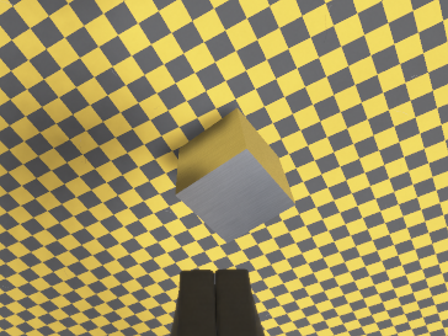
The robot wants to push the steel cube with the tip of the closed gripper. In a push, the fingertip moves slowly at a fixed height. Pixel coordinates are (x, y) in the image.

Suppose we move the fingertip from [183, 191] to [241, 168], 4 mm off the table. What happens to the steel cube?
It slides, and turns counterclockwise by about 50° (seen from above).
